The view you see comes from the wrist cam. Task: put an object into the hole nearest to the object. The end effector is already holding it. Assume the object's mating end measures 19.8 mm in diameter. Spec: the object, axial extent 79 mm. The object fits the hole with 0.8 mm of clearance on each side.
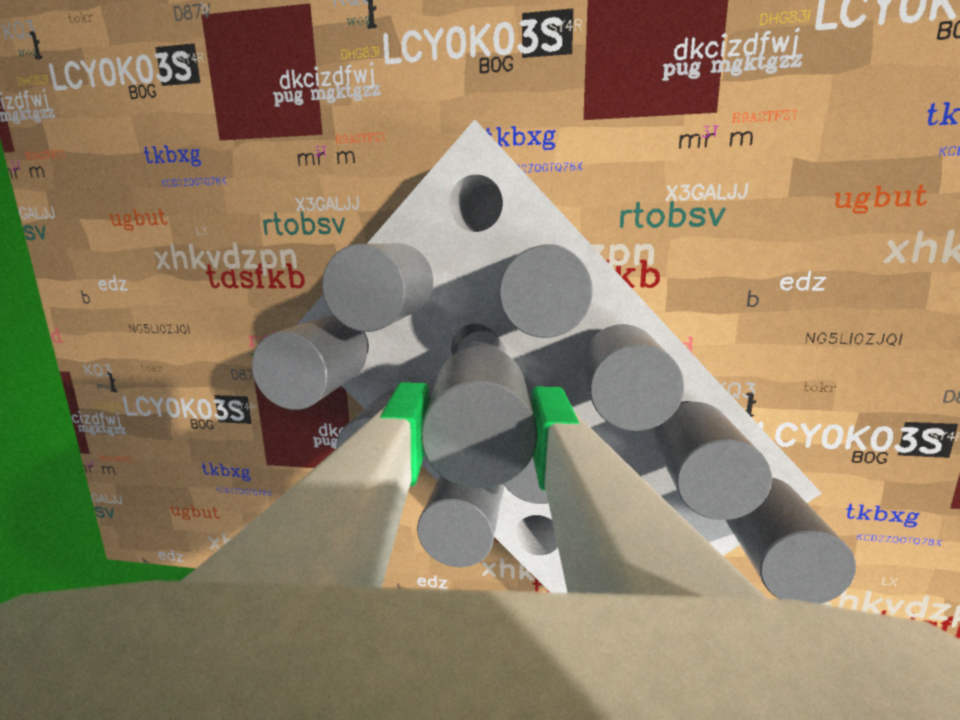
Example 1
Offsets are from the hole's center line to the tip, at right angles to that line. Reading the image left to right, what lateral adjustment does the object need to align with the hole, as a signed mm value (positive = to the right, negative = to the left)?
-3.8 mm
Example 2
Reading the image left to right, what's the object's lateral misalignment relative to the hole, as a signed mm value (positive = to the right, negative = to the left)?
+3.8 mm
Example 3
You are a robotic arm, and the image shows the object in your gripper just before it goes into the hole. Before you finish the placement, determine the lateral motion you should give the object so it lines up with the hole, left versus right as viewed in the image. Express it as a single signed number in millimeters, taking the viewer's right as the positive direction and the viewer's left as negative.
-3.8 mm
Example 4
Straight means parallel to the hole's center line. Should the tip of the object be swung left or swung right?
It should be swung right.
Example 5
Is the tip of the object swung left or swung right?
It's swung left.
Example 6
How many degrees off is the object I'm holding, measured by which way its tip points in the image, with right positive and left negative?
-8°
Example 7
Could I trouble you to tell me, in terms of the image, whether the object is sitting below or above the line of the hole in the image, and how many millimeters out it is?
Below, 0.8 mm
